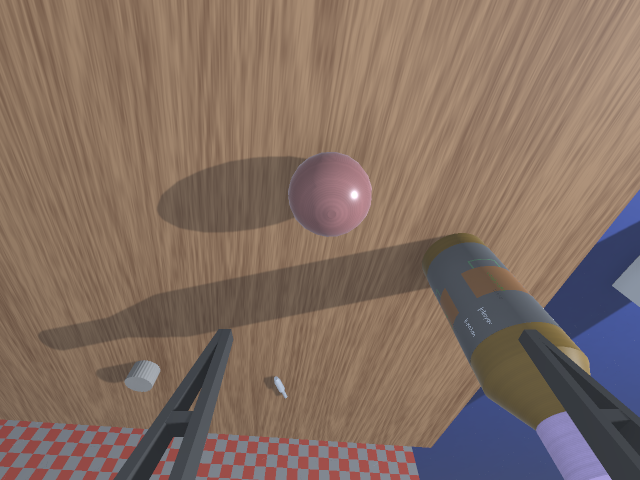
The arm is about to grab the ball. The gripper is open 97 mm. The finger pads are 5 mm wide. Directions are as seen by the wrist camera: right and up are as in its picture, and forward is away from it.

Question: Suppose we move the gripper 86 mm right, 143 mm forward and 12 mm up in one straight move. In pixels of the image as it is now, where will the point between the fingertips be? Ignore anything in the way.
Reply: (447, 263)

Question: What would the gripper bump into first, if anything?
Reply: The bottle

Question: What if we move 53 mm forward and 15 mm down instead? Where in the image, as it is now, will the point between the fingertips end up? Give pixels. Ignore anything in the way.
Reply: (357, 329)

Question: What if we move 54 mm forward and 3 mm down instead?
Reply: (357, 306)

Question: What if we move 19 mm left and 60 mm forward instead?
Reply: (321, 298)

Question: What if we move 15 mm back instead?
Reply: (388, 351)
